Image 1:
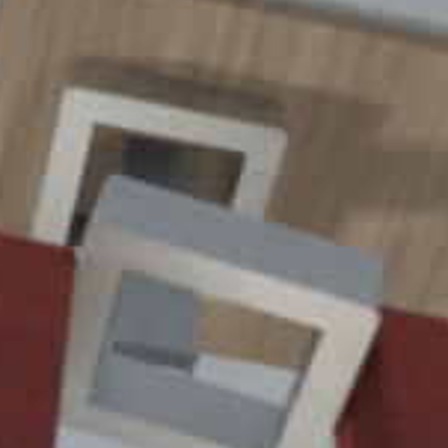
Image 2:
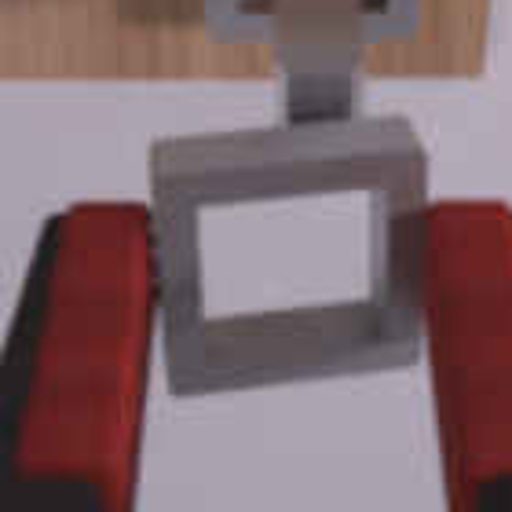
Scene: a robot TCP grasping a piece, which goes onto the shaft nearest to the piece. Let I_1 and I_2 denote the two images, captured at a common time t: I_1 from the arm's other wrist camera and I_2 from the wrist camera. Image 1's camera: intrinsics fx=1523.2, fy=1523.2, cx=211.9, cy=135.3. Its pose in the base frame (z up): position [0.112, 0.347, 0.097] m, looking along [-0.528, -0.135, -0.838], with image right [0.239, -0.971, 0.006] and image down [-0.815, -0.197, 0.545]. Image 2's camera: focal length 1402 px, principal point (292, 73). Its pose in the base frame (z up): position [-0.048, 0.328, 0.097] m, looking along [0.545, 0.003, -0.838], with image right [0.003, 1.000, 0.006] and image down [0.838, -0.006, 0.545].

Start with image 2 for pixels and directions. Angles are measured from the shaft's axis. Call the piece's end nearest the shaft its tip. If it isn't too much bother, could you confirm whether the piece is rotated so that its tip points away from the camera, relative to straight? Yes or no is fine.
Yes
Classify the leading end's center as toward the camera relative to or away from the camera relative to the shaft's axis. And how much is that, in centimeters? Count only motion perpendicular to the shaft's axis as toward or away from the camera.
Away, 1.23 cm
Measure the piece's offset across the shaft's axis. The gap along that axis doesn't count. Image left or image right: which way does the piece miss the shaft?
Image left
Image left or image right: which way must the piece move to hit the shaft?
Image right
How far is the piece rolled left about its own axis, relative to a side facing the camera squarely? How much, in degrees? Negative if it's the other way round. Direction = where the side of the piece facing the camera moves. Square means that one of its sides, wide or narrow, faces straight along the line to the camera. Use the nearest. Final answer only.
-14
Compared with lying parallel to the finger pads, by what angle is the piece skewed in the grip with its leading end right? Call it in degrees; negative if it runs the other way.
-10
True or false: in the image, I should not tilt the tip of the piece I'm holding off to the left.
True
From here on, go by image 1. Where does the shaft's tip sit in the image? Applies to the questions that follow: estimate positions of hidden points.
(145, 389)
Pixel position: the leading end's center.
(215, 314)
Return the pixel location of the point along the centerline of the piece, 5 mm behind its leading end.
(204, 356)
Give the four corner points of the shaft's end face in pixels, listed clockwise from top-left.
(120, 359), (184, 371), (169, 417), (107, 406)
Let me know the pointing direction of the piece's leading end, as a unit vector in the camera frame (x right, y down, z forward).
[0.19, -0.58, 0.79]
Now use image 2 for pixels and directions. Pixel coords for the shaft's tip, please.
(319, 102)
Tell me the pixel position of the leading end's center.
(282, 236)
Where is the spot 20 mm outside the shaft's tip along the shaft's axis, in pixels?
(325, 252)
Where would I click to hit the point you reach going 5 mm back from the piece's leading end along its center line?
(292, 267)
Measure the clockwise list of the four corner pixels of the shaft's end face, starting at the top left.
(286, 75), (352, 74), (351, 128), (286, 129)
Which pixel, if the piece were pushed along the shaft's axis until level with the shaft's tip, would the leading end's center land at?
(282, 213)
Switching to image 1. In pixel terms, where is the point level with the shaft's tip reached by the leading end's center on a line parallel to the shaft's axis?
(215, 289)
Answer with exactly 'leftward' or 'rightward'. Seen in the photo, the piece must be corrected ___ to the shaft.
leftward
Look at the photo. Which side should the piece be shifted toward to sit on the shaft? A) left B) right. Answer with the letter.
A
